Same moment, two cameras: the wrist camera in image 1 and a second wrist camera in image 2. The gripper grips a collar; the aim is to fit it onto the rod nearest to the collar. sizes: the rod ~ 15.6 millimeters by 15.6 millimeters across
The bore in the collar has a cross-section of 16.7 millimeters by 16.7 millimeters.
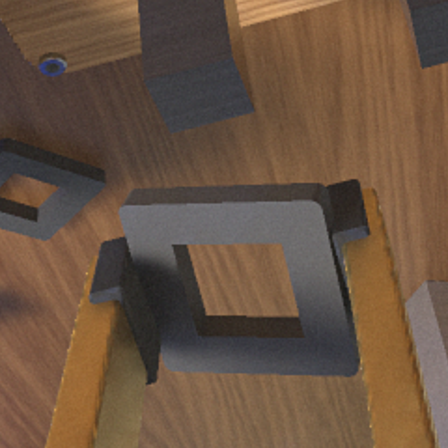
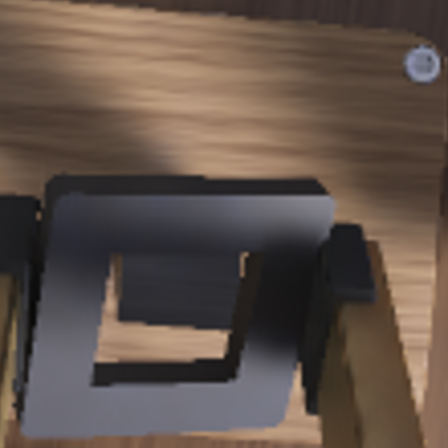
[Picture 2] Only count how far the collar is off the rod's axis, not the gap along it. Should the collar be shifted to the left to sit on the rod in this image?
No

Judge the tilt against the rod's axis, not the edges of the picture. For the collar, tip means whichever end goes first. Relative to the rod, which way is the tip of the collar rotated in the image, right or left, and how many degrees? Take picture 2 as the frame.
Left, 14 degrees

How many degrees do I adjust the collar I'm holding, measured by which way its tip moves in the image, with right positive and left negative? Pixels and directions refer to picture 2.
14°

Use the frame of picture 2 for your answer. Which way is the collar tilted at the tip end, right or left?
Left

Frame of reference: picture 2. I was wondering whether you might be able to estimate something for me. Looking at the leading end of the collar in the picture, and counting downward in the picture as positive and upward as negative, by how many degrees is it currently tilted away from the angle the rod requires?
-26°
